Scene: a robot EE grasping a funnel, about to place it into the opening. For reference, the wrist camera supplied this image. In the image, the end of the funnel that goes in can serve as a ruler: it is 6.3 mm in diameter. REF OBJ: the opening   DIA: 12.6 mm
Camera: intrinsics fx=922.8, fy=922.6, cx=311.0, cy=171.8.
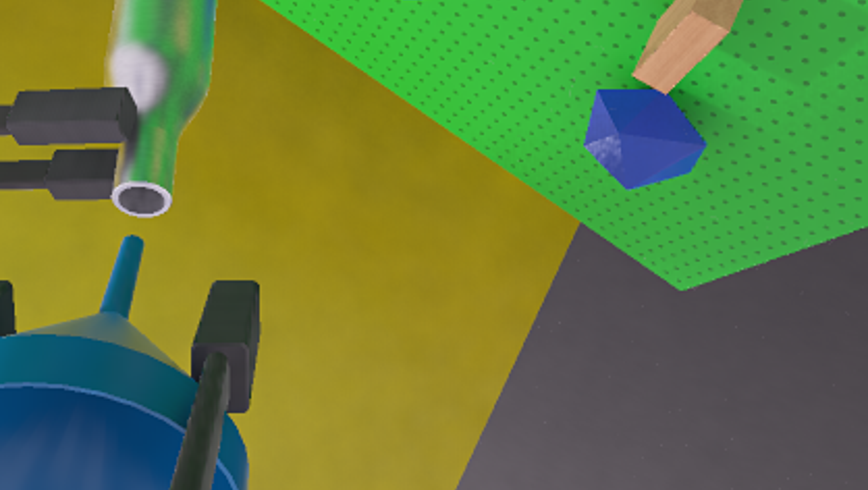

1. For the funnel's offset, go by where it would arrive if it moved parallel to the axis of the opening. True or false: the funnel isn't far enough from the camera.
True
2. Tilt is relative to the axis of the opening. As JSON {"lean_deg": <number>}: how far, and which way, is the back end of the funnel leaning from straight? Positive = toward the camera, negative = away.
{"lean_deg": 19}
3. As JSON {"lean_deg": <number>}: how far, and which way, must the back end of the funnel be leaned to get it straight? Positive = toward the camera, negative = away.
{"lean_deg": -19}
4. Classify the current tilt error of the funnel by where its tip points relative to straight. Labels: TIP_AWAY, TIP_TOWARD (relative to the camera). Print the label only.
TIP_AWAY
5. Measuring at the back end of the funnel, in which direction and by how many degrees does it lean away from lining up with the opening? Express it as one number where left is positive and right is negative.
+5°
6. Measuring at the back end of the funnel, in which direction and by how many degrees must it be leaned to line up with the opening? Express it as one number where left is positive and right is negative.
-5°
